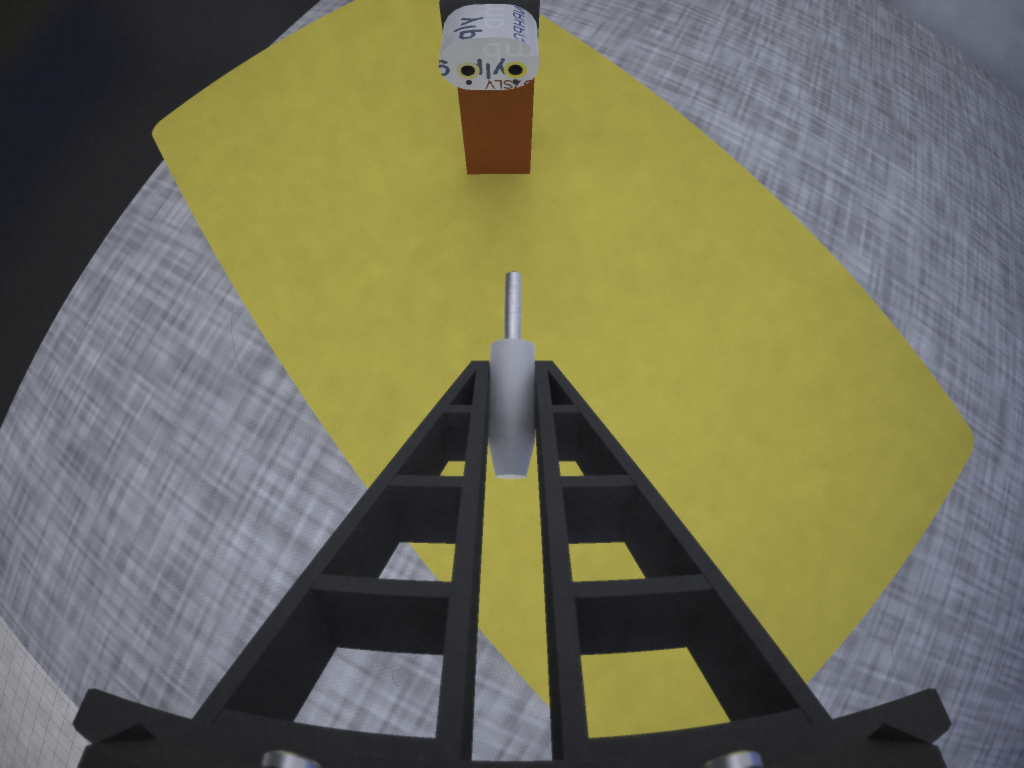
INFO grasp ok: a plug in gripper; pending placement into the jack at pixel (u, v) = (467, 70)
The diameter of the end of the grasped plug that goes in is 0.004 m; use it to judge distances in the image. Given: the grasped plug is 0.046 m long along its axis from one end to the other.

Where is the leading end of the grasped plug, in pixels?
(513, 274)
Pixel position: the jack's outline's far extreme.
(467, 75)
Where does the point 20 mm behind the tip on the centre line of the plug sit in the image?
(512, 355)
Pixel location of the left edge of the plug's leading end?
(507, 273)
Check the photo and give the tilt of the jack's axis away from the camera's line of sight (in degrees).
40
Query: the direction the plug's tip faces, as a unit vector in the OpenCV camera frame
[0.01, -0.95, 0.31]
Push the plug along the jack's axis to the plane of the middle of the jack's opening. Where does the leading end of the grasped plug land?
(513, 52)
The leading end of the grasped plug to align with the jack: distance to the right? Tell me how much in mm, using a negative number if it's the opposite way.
-13.8
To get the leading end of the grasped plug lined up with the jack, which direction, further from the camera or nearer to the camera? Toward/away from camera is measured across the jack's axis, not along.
further
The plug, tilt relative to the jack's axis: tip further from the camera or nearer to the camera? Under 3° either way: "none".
none
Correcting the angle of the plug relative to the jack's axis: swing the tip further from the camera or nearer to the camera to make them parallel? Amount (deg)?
2° nearer
